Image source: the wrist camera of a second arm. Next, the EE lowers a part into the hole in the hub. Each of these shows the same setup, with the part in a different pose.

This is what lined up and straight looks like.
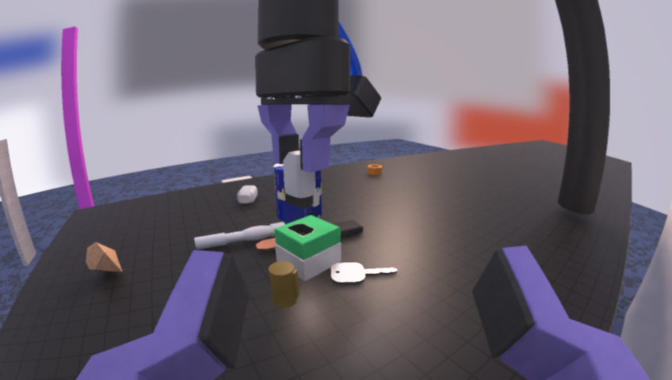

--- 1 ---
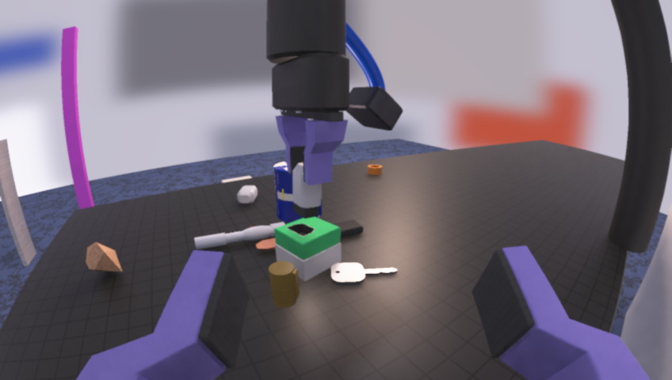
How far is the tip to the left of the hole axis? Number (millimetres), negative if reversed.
-5
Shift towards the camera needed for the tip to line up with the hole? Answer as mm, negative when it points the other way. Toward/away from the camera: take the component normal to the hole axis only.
4
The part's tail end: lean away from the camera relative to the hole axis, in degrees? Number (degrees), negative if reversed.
2
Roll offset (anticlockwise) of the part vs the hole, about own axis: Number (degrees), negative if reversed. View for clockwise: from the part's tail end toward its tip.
-13
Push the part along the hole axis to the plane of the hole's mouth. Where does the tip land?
(307, 226)

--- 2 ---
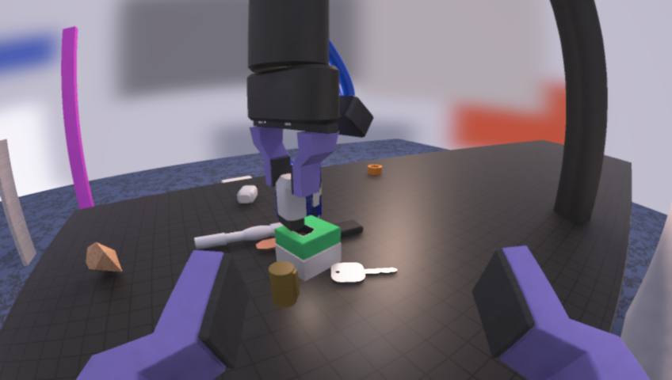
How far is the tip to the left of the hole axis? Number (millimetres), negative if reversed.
7
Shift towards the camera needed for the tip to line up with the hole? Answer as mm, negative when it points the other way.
-1
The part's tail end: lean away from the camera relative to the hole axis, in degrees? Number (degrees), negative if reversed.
0
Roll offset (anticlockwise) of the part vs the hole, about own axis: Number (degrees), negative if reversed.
-10
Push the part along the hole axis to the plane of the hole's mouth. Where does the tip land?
(292, 229)

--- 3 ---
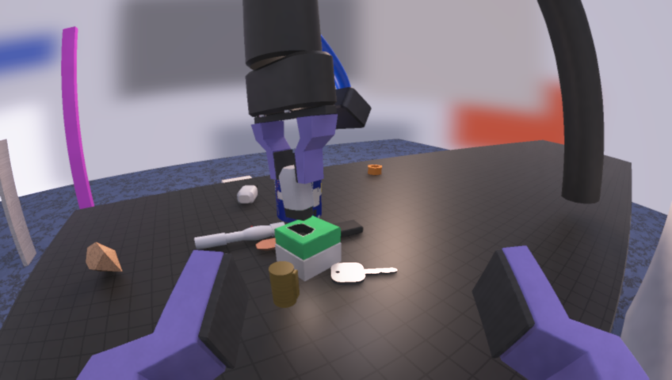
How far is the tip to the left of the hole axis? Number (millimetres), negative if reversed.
0
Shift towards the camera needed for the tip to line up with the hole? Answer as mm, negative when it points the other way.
0
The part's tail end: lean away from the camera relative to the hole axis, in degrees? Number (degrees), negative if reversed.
3
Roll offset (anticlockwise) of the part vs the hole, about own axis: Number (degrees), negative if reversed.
5
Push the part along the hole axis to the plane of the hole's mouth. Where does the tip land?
(301, 229)

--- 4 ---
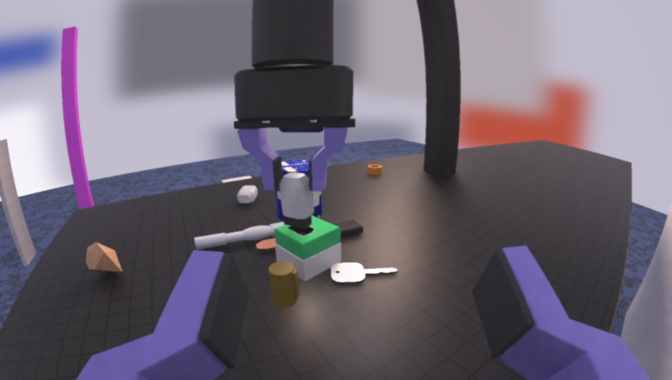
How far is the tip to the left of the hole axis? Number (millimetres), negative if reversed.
1
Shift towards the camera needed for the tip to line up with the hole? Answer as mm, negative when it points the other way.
-1
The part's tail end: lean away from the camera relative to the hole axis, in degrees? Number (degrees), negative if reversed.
-2
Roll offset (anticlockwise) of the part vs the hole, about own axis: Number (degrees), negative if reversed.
16
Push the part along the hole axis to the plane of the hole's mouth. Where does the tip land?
(300, 229)

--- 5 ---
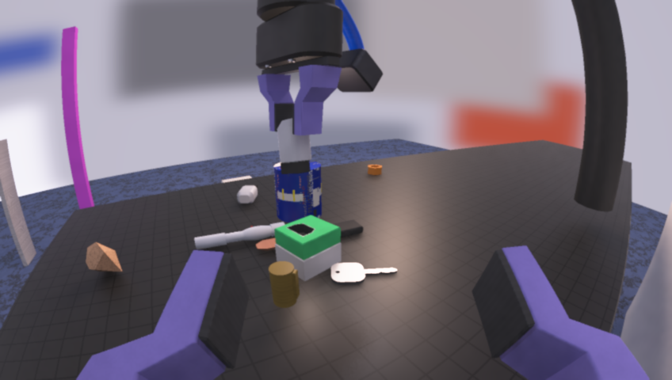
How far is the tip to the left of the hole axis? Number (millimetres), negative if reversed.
2
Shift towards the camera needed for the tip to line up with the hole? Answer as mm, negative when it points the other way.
-1
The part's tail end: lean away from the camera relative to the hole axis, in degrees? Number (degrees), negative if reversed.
11
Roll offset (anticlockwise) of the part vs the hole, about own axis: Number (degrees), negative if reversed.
1
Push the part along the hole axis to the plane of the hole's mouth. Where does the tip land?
(299, 229)
